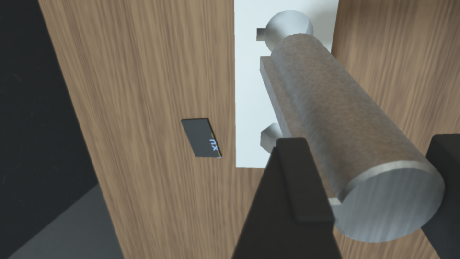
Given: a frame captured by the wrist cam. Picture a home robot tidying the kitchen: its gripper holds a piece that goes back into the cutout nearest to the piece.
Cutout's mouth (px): [288, 34]
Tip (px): [296, 60]
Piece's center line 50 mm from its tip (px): [347, 140]
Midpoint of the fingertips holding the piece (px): [360, 175]
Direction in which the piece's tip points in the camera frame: [-0.07, -0.54, 0.84]
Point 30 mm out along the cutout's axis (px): [295, 62]
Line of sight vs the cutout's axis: 19 degrees
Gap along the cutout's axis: 27 mm
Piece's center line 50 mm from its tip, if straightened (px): [318, 144]
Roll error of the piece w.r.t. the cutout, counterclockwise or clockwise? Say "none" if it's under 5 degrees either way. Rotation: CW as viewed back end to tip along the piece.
none
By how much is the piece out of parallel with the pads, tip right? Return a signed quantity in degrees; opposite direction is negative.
-4
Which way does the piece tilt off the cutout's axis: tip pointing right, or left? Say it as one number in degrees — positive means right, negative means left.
-7
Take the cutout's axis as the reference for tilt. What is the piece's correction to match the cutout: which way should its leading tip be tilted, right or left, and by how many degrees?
Right, 7 degrees
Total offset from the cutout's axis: 1 mm
